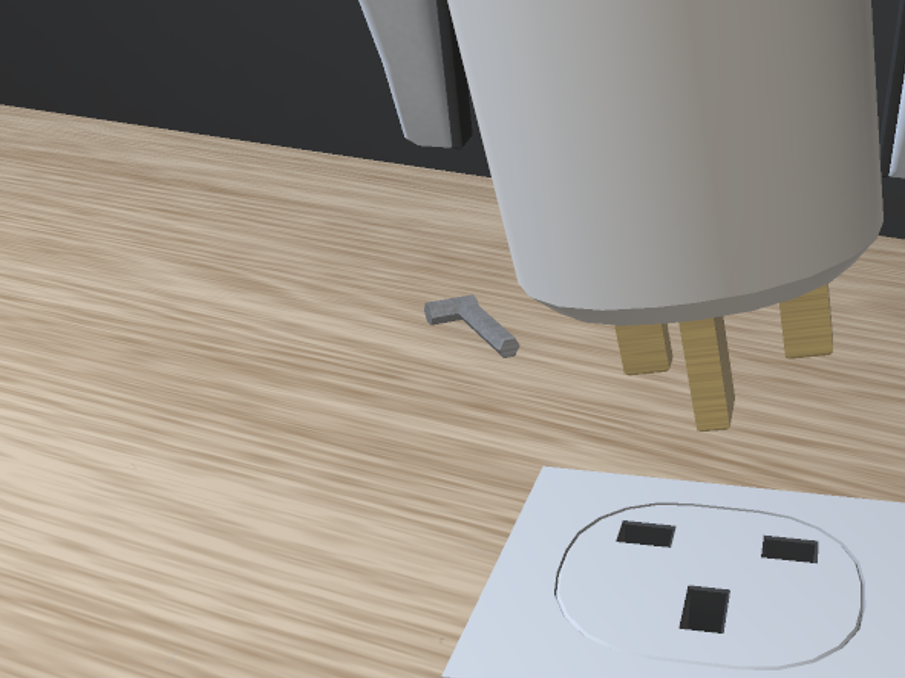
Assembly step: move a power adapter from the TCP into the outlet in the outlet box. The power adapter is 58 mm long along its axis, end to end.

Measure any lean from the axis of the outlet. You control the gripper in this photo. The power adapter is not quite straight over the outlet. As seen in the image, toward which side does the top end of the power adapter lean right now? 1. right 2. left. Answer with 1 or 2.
2

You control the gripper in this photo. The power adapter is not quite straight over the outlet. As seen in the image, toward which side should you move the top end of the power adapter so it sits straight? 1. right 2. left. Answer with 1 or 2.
1
